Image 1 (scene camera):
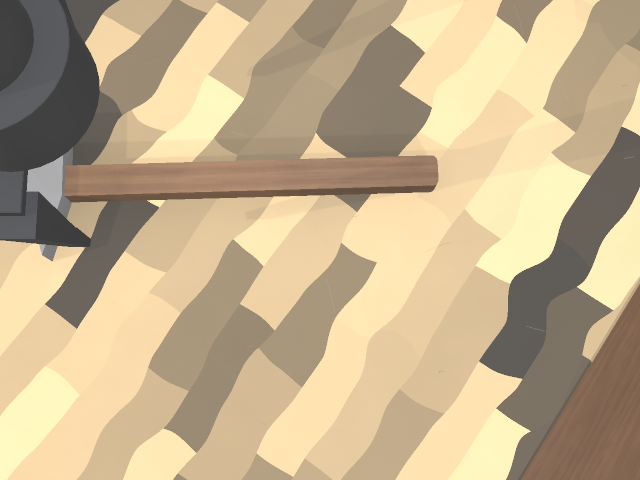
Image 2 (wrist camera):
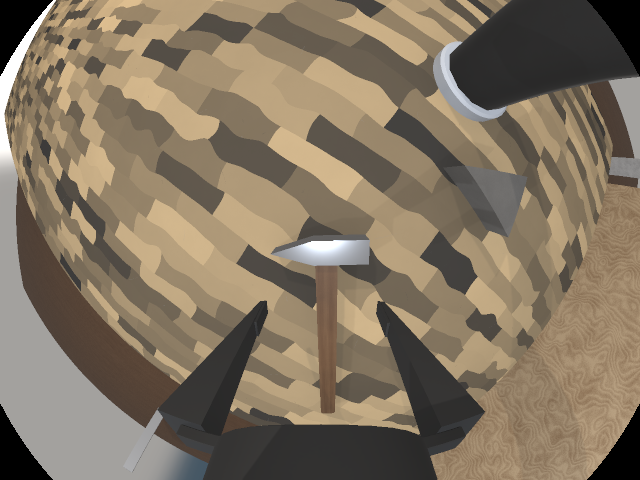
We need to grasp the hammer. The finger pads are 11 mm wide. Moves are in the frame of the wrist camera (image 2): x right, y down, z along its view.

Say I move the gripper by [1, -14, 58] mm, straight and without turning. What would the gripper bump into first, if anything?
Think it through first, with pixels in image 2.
Path of the gripper's tip: [322, 308] to [322, 276]
Height above the table: 53 mm to -7 mm
After 54 mm, a finger hits the table at [365, 273].
Answer: The table

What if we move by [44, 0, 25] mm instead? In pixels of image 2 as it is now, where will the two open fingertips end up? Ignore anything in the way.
[325, 299] and [416, 296]

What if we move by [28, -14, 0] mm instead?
[304, 289] and [412, 287]
